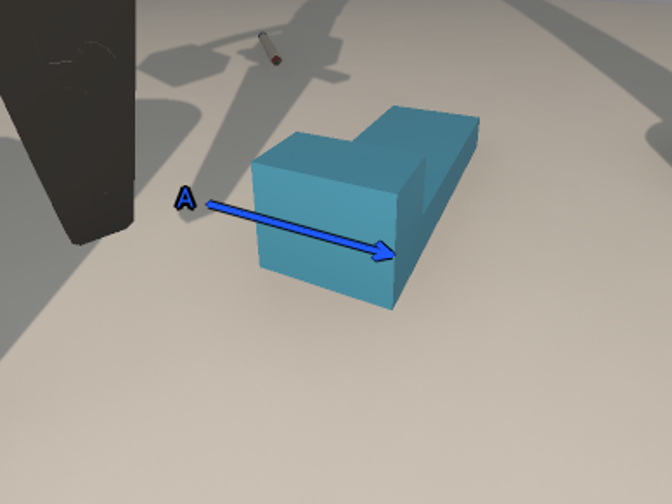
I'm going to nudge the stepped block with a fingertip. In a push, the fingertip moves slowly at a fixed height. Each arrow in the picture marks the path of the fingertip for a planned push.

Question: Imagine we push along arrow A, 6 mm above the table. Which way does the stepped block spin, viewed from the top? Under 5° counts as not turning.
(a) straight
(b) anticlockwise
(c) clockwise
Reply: b
